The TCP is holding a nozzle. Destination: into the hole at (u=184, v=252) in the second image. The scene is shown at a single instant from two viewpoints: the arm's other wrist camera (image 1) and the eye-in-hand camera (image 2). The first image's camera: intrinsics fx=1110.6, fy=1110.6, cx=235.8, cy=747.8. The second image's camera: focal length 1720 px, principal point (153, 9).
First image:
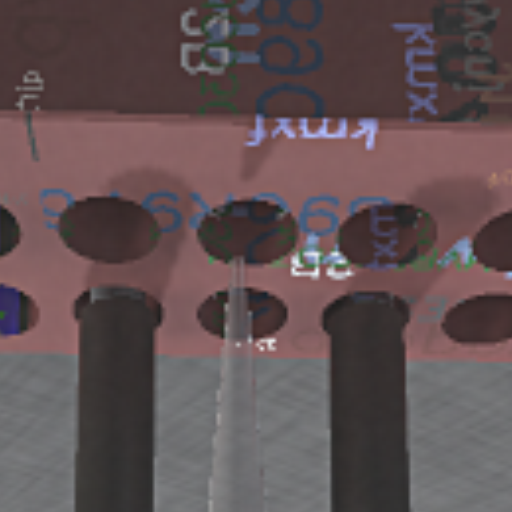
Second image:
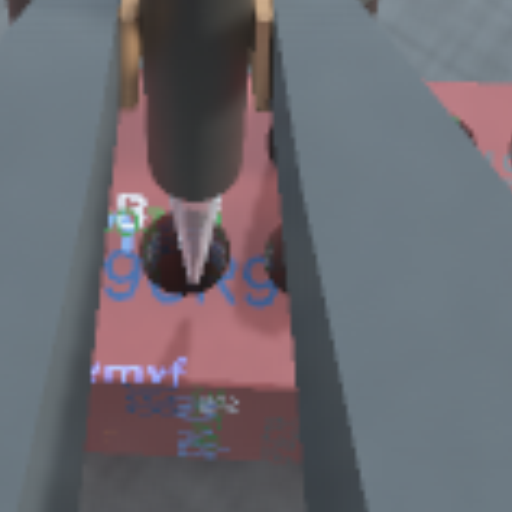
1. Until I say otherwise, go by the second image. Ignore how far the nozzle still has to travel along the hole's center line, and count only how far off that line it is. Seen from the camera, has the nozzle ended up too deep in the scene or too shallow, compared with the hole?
Too shallow

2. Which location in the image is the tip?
(194, 277)

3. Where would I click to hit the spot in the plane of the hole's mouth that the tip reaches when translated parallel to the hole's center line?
(194, 297)

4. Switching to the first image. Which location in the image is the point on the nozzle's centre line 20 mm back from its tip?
(237, 405)

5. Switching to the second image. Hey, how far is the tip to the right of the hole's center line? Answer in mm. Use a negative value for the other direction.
1

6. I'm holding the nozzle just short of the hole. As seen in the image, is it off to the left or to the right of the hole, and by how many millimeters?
To the right, 1 mm

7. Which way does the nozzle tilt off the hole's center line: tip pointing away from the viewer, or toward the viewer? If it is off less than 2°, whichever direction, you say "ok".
ok

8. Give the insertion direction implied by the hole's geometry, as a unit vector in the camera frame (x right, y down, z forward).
[0.02, 0.47, 0.88]

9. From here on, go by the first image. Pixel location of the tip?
(237, 260)

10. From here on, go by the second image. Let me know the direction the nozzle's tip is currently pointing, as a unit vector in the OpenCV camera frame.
[0.02, 0.47, 0.88]

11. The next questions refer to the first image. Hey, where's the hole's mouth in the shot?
(248, 234)

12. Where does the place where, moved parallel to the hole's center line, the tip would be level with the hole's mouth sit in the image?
(237, 198)

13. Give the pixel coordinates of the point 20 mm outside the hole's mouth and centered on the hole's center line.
(248, 370)

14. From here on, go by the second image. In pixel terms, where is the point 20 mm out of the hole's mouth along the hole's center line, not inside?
(184, 203)

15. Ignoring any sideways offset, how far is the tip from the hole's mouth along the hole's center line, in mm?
9 mm

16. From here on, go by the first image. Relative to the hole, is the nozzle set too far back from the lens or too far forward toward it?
Too far forward toward the lens, 7 mm.

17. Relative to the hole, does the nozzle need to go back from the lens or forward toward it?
Back from the lens, 7 mm.
